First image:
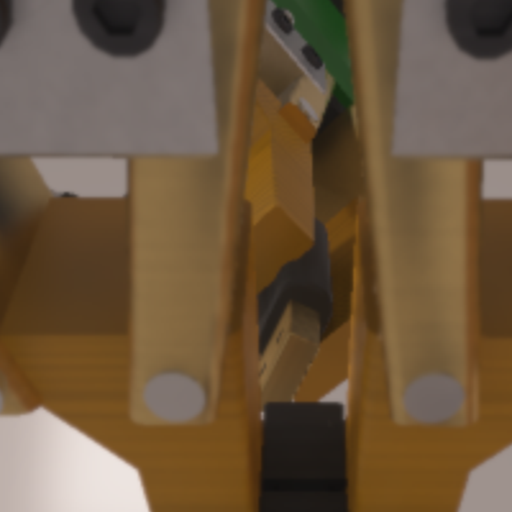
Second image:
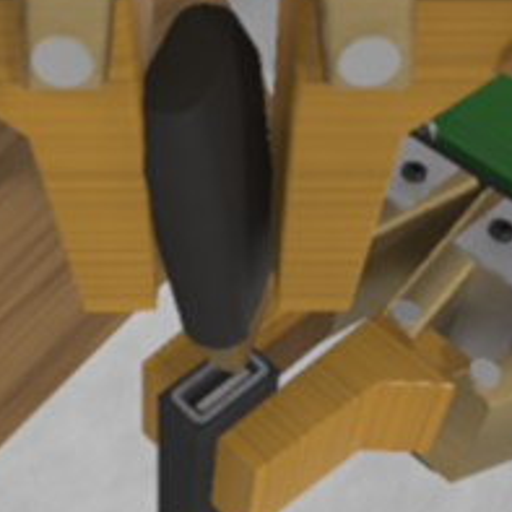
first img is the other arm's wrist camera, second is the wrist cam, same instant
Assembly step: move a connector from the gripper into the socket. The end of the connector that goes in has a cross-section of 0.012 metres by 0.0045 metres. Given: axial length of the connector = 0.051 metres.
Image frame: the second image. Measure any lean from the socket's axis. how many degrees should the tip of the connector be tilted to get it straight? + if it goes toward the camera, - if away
+10°
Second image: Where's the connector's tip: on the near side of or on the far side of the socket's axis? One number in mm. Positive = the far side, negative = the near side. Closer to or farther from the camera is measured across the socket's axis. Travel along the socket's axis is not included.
-1.3
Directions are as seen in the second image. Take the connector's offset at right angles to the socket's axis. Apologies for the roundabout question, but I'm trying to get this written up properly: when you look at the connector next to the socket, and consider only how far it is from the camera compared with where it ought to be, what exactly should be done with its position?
Move it farther from the camera
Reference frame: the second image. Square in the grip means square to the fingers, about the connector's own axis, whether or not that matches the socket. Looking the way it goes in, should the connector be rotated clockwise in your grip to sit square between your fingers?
No
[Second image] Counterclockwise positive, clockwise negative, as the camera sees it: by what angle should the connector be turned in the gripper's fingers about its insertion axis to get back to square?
21°
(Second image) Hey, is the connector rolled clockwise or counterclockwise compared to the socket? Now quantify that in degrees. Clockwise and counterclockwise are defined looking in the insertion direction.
Counterclockwise, 26°
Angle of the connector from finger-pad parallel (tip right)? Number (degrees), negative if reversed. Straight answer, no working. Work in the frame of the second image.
6
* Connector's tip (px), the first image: (285, 378)
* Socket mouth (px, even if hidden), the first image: (303, 454)
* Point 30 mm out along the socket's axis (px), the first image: (304, 313)
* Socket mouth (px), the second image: (220, 382)
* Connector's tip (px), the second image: (241, 331)
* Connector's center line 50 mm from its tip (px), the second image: (190, 66)
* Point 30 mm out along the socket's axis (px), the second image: (232, 244)
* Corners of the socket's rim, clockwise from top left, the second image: (178, 395), (239, 349), (261, 369), (200, 417)
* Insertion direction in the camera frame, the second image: [-0.05, 0.69, 0.73]
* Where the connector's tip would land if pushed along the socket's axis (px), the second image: (234, 391)
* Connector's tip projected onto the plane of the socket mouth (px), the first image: (283, 451)
